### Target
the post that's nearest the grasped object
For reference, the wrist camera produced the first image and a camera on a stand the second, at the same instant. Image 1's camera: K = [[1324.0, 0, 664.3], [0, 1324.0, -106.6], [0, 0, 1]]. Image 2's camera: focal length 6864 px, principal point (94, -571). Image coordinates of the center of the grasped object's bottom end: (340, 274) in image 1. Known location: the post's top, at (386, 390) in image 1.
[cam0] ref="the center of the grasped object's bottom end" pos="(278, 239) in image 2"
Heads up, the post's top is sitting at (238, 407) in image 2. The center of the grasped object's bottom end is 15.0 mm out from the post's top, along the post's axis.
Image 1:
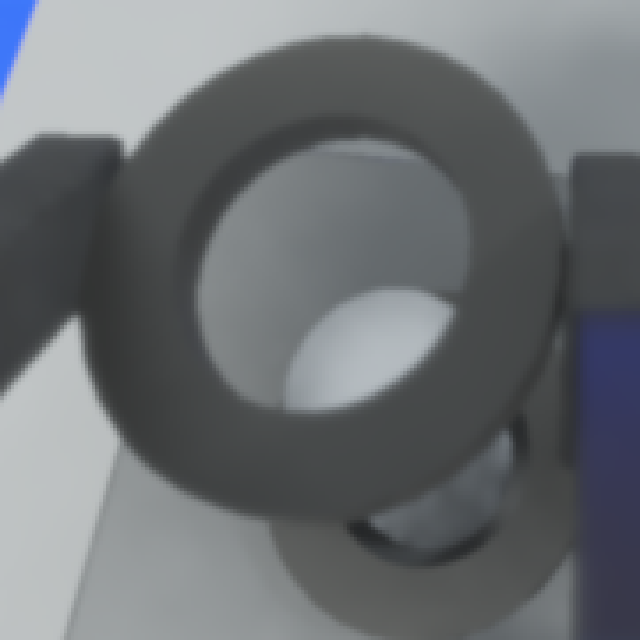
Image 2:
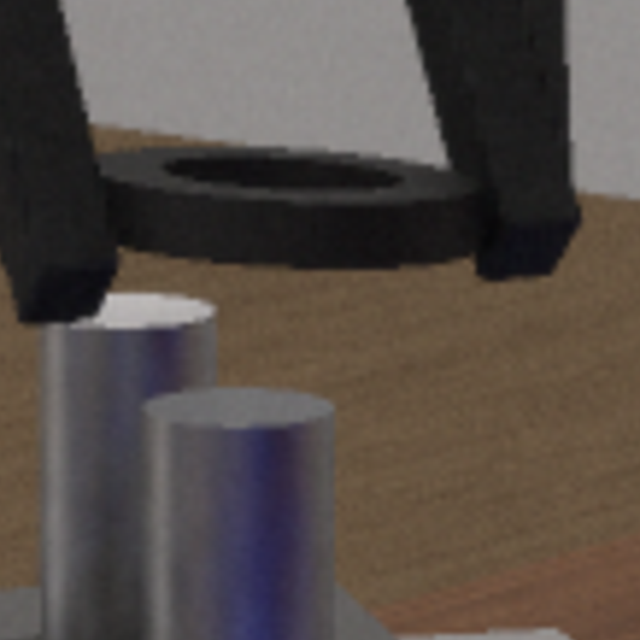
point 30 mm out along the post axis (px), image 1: (321, 290)
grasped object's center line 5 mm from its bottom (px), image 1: (323, 256)
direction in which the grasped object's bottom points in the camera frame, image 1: [0.02, 0.51, 0.86]
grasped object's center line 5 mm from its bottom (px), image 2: (281, 179)
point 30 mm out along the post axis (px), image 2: (236, 52)
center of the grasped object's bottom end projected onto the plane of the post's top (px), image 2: (279, 417)
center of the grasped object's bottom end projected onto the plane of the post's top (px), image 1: (369, 325)

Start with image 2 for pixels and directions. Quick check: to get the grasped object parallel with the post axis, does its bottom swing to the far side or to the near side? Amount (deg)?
far side, 2°

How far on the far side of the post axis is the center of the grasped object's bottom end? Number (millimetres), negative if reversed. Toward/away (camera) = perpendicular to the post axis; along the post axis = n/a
-4.2

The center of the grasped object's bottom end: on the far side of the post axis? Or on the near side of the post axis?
near side

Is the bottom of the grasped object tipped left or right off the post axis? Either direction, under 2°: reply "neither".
left

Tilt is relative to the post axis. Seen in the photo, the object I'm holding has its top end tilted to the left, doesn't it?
No

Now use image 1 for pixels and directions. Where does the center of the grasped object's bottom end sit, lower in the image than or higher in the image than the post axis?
higher

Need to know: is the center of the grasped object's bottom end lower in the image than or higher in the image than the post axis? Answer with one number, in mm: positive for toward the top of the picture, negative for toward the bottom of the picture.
5.1
